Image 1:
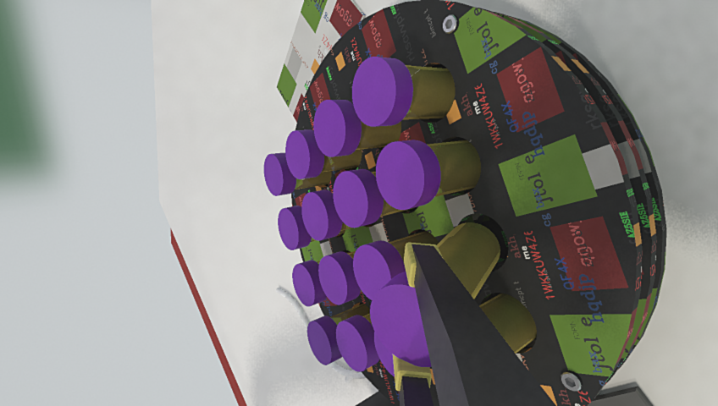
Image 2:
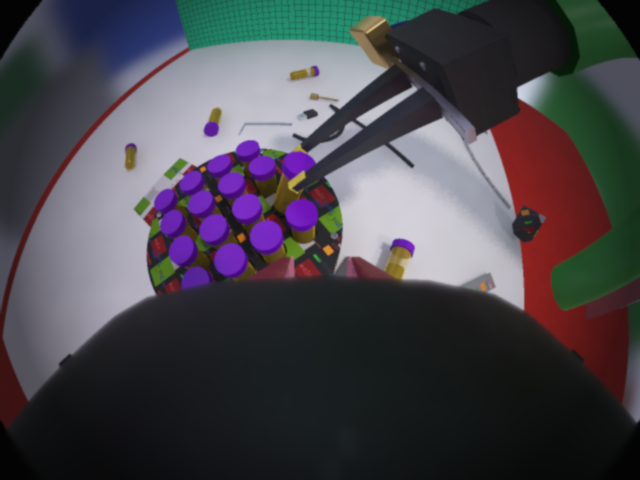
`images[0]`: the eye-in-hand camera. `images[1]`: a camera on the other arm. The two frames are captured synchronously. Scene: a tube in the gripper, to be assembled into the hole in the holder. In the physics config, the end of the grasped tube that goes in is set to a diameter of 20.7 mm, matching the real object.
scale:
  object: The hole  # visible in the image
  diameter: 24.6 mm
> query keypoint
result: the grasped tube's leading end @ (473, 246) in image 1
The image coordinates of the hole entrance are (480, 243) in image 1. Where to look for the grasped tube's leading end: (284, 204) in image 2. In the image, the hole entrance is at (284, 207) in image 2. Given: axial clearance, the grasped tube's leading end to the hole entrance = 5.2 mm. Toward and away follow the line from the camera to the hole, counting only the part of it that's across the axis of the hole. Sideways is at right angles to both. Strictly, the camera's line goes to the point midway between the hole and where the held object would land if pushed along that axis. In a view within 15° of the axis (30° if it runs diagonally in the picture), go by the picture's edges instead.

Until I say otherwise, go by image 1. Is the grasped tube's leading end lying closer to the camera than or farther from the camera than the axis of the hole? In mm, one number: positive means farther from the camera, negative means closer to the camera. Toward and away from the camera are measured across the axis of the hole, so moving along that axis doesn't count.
-0.4
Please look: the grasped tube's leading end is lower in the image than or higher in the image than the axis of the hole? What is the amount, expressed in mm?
lower, 0.3 mm
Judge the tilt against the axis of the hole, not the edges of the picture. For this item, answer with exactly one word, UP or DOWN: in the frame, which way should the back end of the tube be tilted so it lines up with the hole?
UP
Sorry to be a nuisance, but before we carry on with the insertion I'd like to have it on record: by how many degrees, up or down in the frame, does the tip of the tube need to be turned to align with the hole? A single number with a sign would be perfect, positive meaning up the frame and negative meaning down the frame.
-13.2°
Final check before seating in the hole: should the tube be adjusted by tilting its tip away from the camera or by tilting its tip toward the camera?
It should be adjusted by tilting its tip 13.4° toward the camera.
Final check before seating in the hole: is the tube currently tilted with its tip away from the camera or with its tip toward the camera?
It is tilted with its tip 13.4° away from the camera.
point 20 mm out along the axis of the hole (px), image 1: (448, 255)
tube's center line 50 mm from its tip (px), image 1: (422, 309)
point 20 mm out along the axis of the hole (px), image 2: (281, 195)
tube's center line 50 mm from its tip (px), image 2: (297, 170)
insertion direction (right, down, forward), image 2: [-0.01, 0.42, 0.91]
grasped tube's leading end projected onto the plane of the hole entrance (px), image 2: (284, 207)
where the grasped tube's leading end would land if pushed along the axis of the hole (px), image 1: (481, 243)
